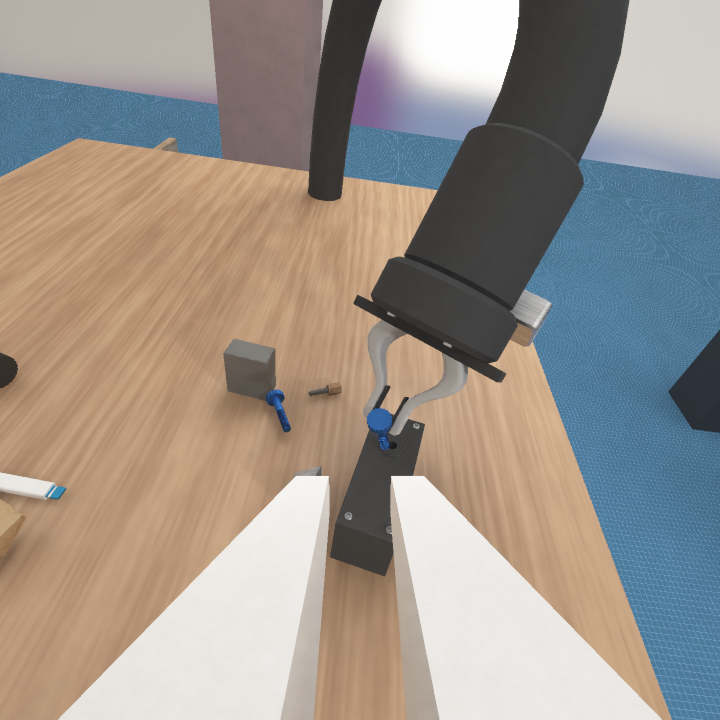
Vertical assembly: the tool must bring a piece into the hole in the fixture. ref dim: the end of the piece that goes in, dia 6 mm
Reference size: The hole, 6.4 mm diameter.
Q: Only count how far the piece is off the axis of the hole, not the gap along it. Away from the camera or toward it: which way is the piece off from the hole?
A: toward
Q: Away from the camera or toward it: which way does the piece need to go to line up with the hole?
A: away
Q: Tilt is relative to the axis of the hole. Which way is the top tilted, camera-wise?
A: Toward the camera.
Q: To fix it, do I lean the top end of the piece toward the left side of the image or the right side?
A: Right side
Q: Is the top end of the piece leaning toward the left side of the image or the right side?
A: Left side
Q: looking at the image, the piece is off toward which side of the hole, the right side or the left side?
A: the left side
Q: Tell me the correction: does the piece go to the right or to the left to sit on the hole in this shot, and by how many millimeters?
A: To the right, 4 millimeters
